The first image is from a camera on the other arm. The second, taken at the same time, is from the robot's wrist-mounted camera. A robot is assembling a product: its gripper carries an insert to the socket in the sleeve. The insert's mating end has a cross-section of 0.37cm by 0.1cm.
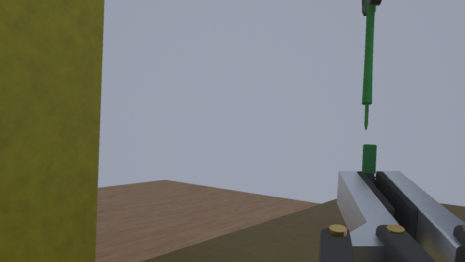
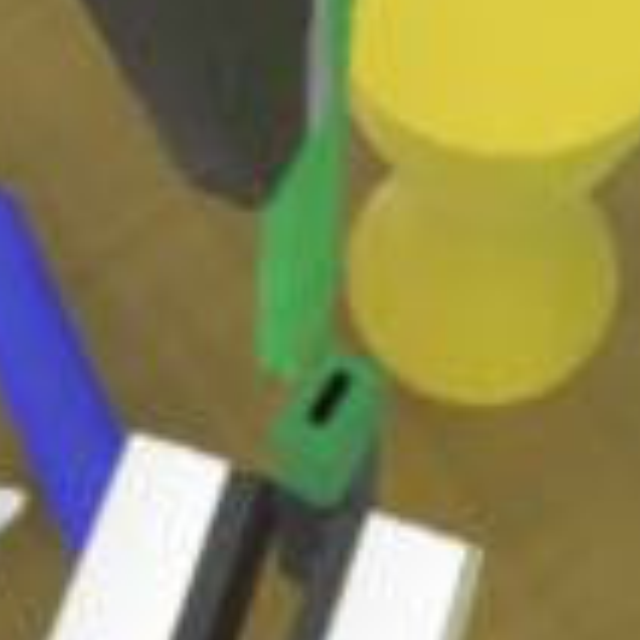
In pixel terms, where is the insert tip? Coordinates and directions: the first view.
(365, 129)

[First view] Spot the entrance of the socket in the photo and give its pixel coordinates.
(369, 144)

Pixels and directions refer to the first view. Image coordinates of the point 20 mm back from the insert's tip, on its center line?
(367, 79)

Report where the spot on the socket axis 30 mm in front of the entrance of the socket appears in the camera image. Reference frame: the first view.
(373, 69)

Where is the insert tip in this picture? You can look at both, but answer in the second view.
(294, 370)

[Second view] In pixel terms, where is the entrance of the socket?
(329, 398)

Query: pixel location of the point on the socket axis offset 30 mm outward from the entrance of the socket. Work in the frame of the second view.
(331, 236)

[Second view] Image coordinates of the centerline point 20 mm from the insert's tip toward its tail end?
(300, 250)

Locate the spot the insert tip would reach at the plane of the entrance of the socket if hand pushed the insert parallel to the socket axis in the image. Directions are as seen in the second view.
(295, 397)

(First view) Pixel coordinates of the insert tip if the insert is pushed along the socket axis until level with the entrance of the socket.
(365, 144)

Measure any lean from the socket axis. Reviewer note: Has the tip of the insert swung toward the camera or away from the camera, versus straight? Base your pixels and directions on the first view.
The tip has swung 2.4° toward the camera.

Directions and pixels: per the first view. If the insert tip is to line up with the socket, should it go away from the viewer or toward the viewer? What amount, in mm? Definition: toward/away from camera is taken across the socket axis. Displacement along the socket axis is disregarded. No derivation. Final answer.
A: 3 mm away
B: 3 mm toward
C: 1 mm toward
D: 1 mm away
D

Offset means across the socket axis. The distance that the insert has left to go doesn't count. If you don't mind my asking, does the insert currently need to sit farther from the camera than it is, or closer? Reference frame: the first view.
farther

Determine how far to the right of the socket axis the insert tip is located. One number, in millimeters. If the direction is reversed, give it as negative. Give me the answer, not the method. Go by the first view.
-2

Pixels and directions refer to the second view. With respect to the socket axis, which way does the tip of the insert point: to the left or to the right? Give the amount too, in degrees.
1.3° left
